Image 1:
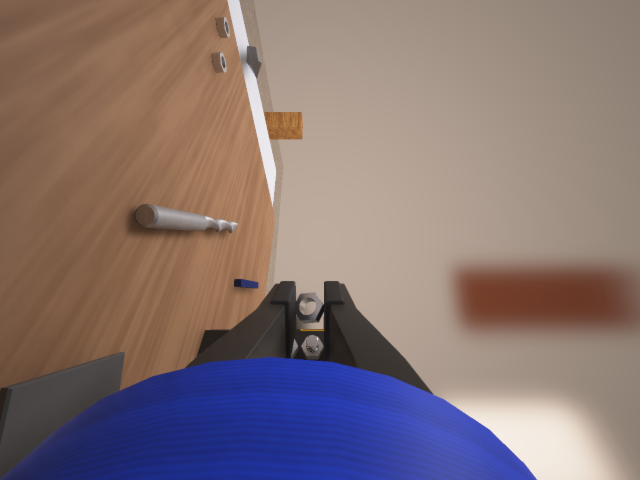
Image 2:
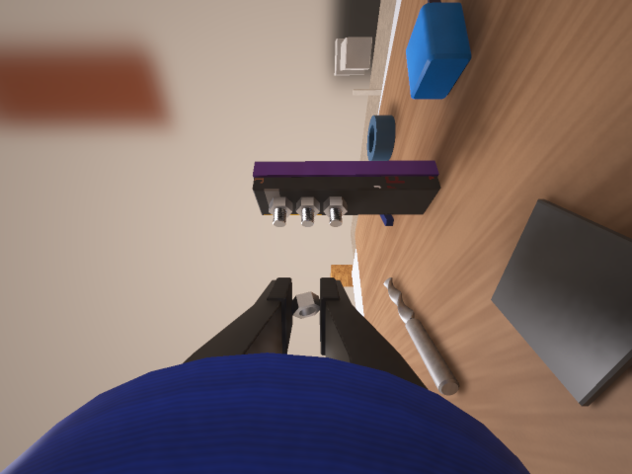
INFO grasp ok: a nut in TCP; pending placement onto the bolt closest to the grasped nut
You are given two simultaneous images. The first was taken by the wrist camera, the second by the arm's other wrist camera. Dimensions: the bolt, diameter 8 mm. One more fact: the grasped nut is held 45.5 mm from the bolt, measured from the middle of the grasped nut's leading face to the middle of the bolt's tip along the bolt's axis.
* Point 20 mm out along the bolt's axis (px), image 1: (311, 327)
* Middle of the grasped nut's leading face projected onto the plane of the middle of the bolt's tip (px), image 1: (313, 344)
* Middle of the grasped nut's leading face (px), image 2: (304, 299)
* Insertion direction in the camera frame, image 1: [0.00, 0.68, 0.73]
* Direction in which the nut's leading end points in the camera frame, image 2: [-0.26, -0.72, 0.64]
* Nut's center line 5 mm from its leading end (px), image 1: (308, 307)
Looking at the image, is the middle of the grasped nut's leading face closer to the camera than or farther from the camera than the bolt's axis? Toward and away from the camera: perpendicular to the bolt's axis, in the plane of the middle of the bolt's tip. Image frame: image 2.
Closer
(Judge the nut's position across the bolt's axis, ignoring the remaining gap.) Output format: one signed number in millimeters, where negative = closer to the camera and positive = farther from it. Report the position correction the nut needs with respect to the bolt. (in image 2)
2.2
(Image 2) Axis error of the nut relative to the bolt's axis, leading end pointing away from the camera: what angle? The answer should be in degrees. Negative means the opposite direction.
+13
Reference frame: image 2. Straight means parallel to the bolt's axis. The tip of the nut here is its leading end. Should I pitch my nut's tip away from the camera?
No.
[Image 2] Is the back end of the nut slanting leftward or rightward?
It slants rightward.
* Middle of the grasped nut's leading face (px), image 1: (311, 309)
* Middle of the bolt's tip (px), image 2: (307, 224)
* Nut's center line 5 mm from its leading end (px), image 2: (306, 308)
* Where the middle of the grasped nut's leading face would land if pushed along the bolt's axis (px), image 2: (306, 222)
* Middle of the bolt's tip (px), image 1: (312, 340)
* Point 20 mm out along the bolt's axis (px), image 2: (307, 254)
